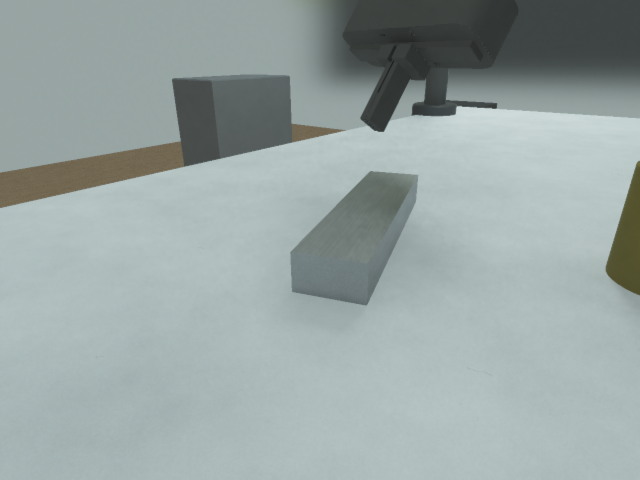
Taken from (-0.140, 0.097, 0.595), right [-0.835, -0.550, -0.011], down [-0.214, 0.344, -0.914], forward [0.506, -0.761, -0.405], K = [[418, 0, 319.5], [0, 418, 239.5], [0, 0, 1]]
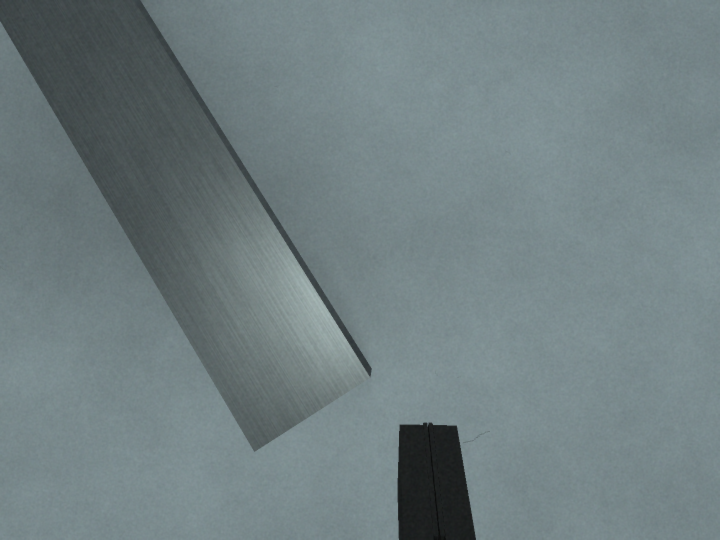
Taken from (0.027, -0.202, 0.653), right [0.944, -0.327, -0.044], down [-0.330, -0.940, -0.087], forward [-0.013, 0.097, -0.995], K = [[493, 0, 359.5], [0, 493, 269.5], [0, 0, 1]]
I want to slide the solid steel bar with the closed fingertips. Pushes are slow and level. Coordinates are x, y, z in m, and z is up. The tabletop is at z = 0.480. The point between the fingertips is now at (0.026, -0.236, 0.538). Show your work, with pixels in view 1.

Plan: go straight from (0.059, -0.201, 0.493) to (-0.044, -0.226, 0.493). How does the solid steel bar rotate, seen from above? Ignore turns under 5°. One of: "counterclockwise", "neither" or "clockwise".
Center of mass: (368, 220)
Path: (317, 180) to (441, 192)
Looking along the push, its line passes 0.077 m left of the center of mass.
Pushing on the left turns it clockwise.
Answer: clockwise
